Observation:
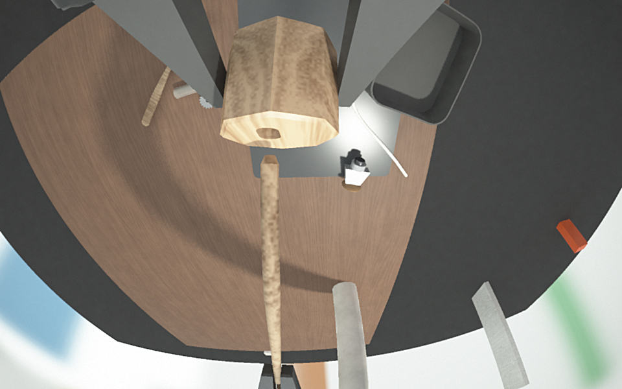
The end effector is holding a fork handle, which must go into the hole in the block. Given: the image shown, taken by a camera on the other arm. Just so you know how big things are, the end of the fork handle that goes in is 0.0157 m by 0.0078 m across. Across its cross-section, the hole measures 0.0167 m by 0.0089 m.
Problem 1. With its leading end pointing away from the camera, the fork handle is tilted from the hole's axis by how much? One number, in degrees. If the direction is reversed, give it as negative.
-4
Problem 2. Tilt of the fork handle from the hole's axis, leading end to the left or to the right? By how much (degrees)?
Left, 1°
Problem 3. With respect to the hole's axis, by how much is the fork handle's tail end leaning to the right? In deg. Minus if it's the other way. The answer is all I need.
+1
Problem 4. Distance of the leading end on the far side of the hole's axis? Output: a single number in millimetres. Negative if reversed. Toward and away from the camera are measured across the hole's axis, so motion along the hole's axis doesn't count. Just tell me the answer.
+14.1
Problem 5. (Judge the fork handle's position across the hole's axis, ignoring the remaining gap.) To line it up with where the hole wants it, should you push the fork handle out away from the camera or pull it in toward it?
Pull in
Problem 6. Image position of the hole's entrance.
(268, 133)
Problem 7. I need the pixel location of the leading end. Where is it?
(270, 156)
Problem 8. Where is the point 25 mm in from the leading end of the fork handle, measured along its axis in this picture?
(270, 212)
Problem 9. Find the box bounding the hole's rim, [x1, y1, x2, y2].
[255, 127, 280, 139]
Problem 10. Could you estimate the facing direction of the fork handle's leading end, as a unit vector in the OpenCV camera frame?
[0.00, -1.00, -0.04]
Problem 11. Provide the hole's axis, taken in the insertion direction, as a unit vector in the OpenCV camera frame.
[0.01, -1.00, 0.04]
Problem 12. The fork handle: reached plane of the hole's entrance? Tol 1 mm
No
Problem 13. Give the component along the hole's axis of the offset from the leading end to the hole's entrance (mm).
6.3 mm
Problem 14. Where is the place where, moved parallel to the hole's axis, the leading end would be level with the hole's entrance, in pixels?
(270, 142)
